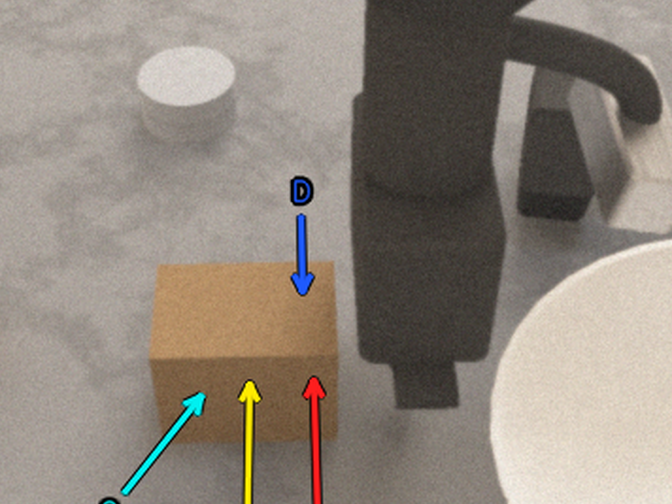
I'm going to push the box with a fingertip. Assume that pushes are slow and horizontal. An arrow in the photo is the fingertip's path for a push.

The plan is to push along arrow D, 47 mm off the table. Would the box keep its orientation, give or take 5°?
No
